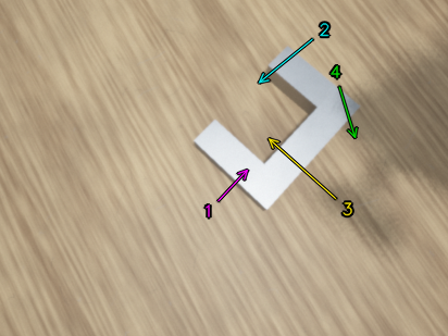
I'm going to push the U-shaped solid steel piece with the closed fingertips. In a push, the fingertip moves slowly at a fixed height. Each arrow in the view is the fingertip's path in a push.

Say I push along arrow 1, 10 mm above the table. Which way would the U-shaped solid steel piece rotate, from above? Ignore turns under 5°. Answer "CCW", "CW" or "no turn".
no turn
